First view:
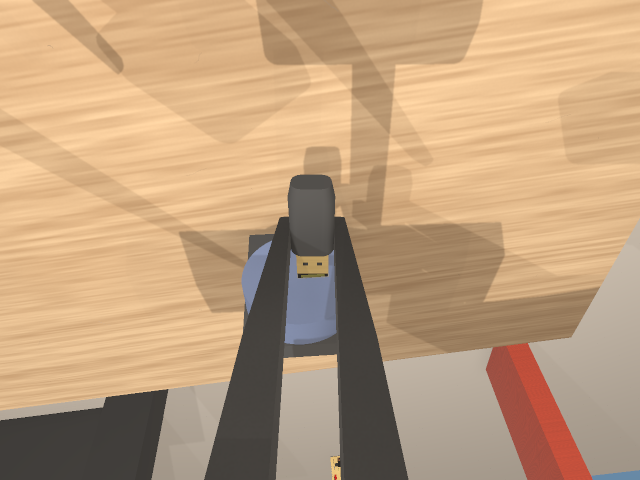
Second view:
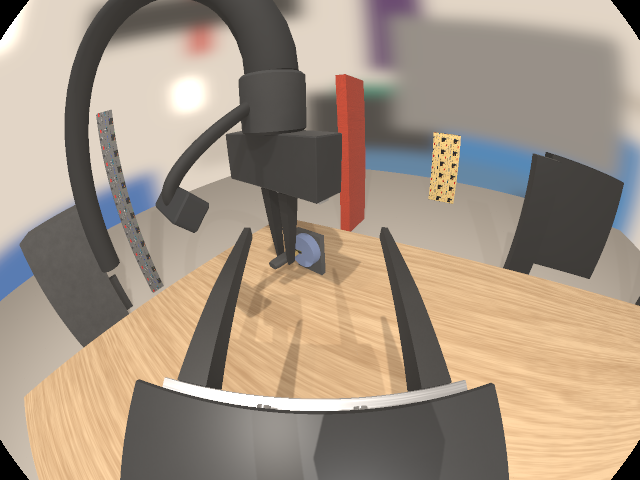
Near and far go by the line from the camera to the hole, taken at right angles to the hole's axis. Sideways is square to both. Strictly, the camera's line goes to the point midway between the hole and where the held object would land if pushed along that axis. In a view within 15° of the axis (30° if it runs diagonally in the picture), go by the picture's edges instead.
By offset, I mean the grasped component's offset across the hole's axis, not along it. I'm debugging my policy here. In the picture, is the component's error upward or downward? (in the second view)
Upward

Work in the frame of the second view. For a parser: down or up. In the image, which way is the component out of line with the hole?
up

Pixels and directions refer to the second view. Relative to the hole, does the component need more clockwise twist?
No.

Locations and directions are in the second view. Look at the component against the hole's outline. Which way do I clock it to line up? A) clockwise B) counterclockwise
B

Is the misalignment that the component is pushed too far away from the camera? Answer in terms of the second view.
No
